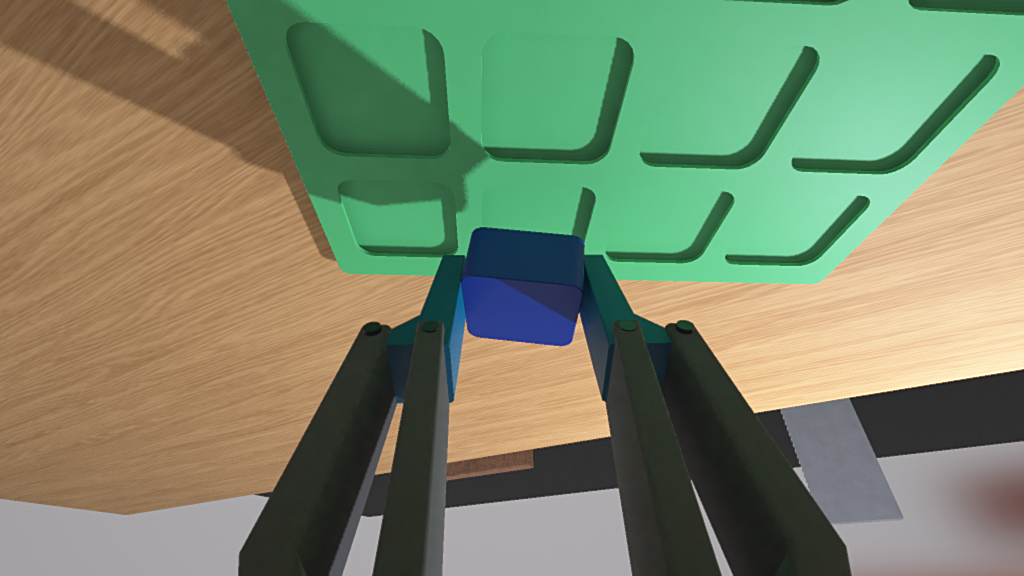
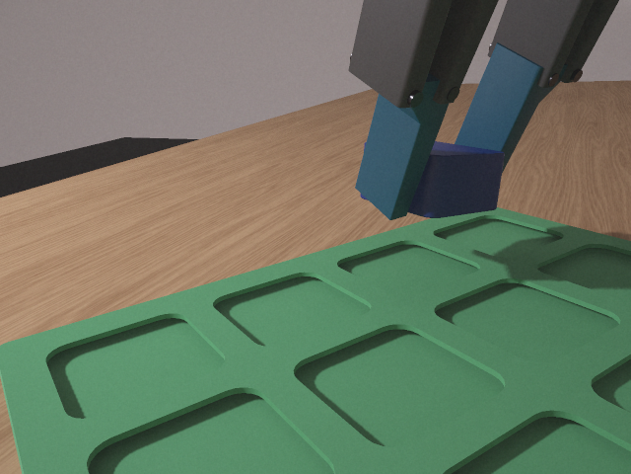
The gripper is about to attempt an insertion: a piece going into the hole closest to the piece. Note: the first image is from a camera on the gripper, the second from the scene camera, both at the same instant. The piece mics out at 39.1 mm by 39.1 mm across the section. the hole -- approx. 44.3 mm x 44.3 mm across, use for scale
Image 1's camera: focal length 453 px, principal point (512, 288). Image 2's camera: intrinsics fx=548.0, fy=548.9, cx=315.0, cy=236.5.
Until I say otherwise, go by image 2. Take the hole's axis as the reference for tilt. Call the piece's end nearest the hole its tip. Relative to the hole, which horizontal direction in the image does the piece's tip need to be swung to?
Right
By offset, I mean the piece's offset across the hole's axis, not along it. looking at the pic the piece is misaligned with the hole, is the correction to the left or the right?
to the left
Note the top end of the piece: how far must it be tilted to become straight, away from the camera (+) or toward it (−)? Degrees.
-4.9°
